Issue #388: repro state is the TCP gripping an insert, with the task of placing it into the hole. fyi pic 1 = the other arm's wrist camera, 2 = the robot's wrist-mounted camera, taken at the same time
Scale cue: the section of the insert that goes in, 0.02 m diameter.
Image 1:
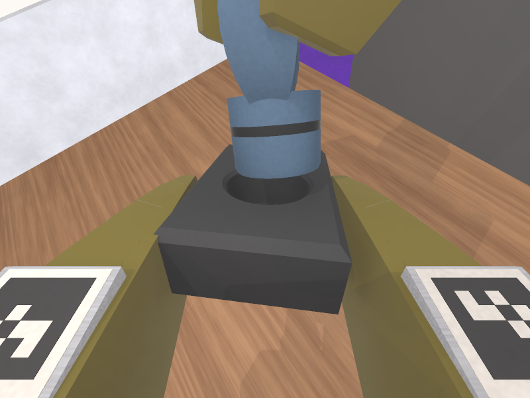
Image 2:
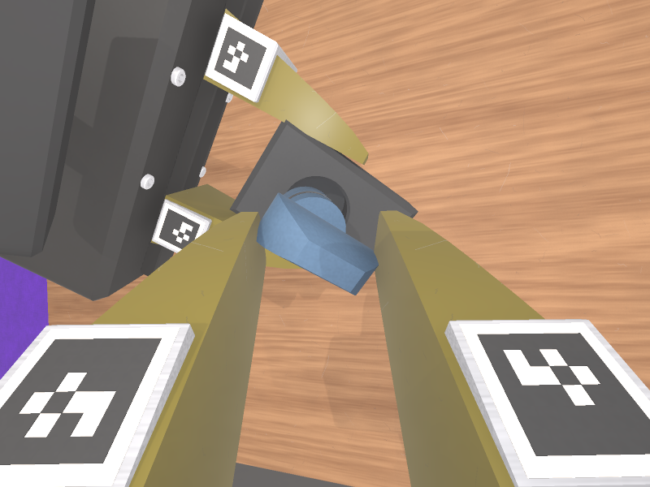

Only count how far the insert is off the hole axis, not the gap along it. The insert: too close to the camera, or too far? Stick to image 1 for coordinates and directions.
Too close
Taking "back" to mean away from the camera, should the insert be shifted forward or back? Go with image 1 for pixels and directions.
back
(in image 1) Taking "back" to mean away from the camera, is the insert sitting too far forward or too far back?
too far forward
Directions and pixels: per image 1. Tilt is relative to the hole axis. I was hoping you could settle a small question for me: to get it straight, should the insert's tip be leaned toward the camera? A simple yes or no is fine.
No
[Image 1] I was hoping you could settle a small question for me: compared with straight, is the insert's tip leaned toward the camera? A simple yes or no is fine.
Yes
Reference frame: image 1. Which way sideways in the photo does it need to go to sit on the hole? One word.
left
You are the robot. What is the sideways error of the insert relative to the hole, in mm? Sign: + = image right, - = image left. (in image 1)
+2.3 mm
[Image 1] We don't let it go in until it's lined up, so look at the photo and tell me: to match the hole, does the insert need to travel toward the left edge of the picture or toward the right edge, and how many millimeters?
Toward the left edge, 2.3 mm
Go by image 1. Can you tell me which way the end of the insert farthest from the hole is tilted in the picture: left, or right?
Left
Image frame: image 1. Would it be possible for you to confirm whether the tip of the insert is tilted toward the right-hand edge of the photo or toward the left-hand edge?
It is tilted toward the right-hand edge.
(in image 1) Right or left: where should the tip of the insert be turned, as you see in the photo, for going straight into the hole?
left
